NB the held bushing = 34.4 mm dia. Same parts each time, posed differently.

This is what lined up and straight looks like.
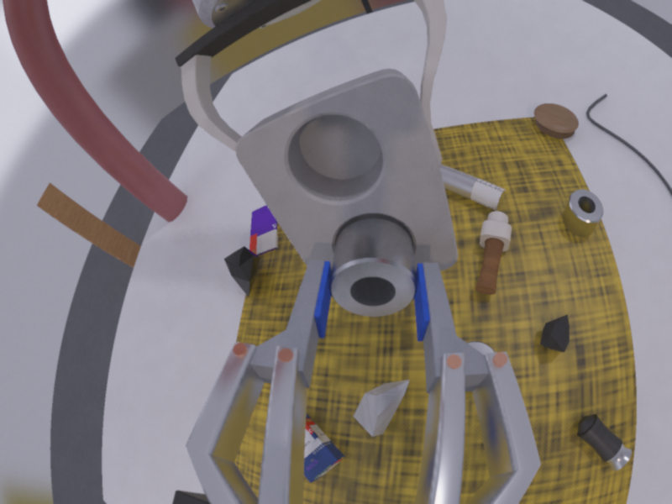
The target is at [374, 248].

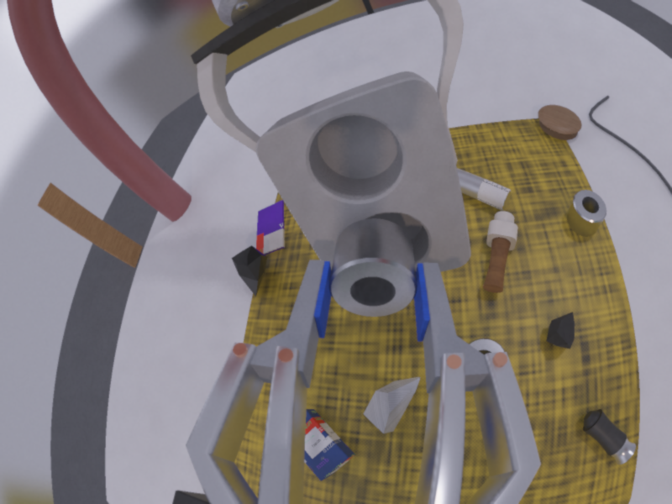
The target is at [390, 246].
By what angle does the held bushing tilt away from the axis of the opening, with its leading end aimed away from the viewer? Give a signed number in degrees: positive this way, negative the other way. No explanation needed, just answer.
0.0

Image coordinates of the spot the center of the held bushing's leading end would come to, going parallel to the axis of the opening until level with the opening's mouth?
[374, 244]

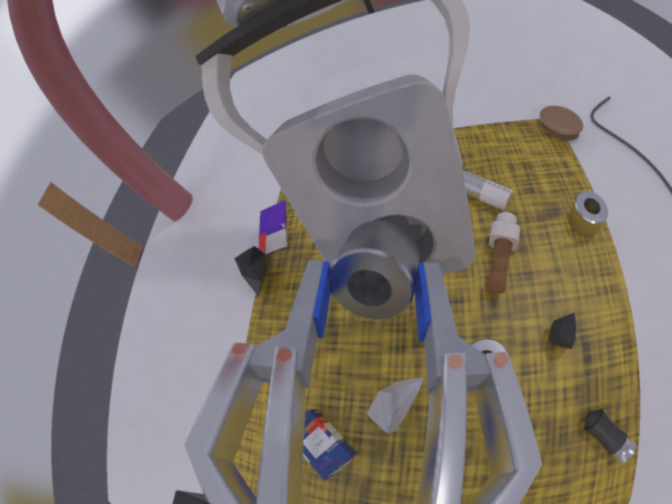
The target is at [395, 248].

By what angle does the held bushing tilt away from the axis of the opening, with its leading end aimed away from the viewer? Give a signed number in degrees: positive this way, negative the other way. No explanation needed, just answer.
11.2

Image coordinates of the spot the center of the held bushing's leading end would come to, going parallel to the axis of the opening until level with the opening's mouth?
[381, 248]

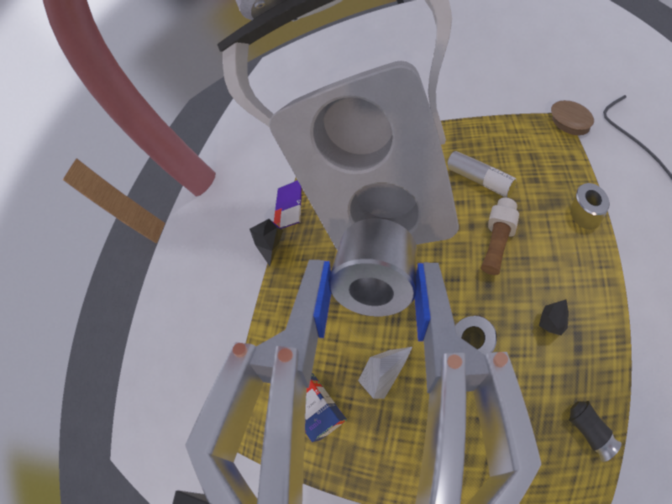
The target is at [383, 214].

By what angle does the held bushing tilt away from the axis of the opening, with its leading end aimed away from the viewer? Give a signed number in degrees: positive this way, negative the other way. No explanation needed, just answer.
0.4

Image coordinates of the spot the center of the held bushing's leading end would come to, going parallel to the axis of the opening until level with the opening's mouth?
[383, 214]

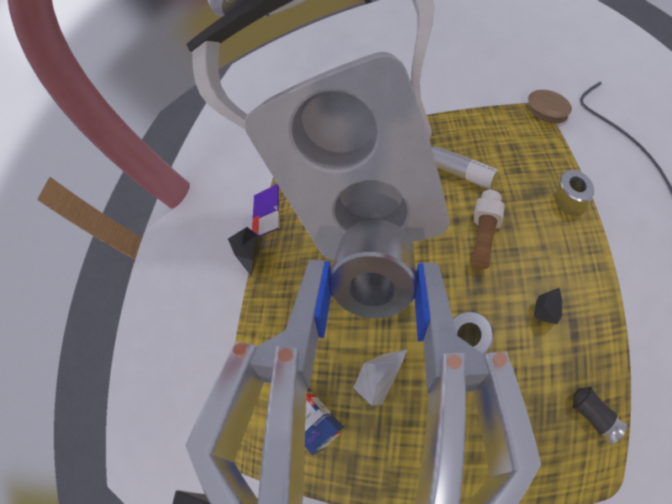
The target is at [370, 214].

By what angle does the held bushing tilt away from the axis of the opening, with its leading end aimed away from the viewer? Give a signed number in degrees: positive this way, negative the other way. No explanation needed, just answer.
8.6

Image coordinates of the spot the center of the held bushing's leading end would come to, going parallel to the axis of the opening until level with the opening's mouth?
[376, 225]

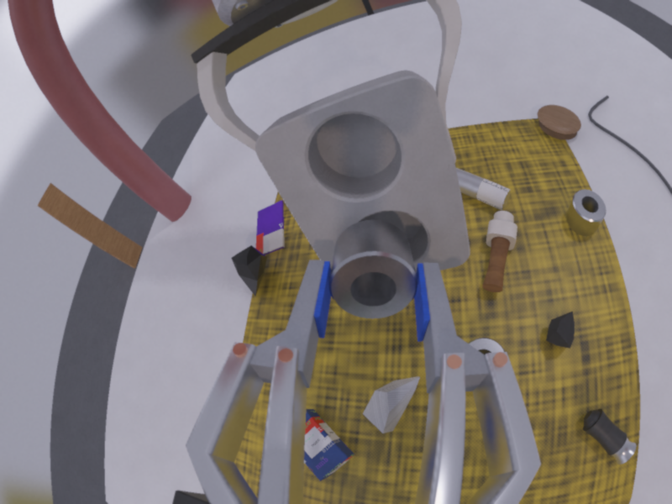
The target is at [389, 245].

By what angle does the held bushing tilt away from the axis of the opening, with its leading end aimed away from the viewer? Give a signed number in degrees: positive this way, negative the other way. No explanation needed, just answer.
7.2

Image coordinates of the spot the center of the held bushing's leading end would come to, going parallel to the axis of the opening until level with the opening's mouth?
[372, 246]

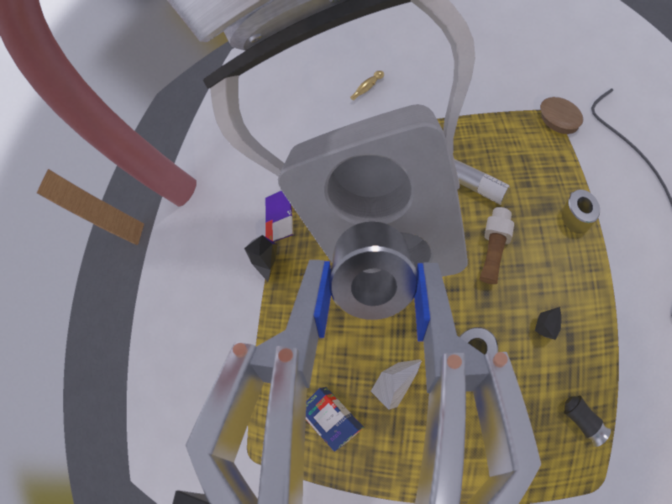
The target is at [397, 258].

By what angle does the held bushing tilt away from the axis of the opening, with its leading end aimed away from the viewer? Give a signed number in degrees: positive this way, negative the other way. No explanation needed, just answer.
20.1

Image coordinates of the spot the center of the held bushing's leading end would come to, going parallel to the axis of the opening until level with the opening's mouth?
[371, 236]

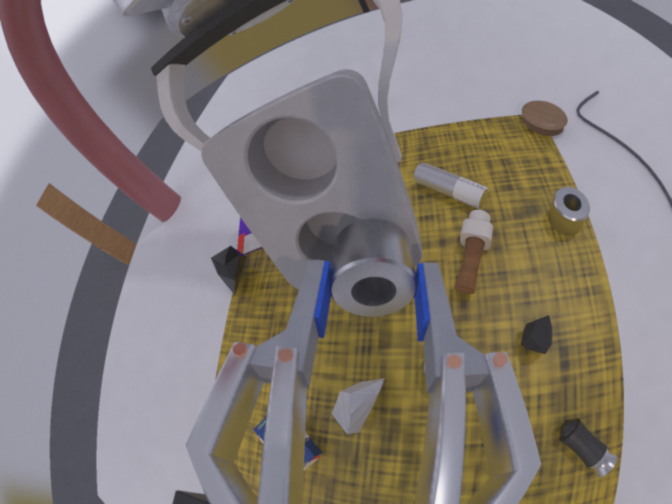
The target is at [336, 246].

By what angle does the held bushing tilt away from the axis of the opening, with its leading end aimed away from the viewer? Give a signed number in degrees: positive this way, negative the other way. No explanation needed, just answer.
0.4

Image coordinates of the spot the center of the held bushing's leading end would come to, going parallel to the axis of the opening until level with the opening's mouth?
[371, 247]
